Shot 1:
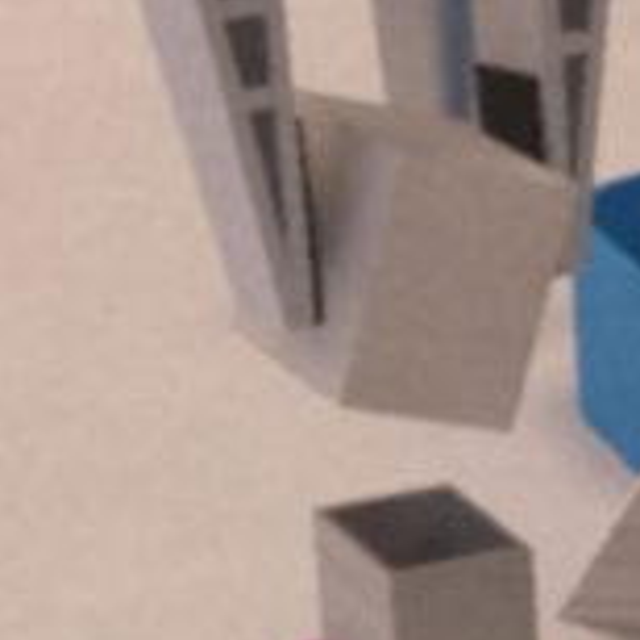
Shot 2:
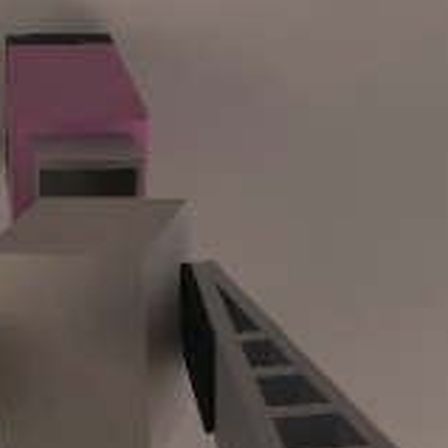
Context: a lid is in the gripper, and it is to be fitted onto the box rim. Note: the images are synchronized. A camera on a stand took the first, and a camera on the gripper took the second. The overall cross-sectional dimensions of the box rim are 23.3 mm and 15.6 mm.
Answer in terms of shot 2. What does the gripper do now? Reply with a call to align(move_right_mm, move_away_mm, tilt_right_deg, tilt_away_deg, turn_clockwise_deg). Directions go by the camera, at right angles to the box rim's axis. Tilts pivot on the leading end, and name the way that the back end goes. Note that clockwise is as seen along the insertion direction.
align(-2.4, -4.0, 19, 5, 4)
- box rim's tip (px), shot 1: (420, 528)
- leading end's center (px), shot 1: (368, 381)
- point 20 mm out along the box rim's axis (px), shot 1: (407, 341)
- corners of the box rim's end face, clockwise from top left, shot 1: (311, 508), (449, 481), (533, 548), (389, 577)
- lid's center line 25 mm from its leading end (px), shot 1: (430, 144)
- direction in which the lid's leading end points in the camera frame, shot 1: [-0.26, 0.94, 0.22]
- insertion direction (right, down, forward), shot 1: [0.05, 0.93, 0.35]
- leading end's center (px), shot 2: (119, 295)
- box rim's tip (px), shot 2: (87, 237)
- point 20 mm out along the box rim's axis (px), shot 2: (97, 284)
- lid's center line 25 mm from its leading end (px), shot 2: (67, 362)
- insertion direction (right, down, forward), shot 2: [0.01, -0.36, 0.93]
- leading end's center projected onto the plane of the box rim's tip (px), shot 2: (109, 258)
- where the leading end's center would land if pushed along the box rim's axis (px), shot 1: (379, 524)
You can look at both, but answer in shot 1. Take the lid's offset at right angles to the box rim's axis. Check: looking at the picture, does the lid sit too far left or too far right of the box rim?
Too far left
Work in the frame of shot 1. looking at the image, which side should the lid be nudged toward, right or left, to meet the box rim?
right
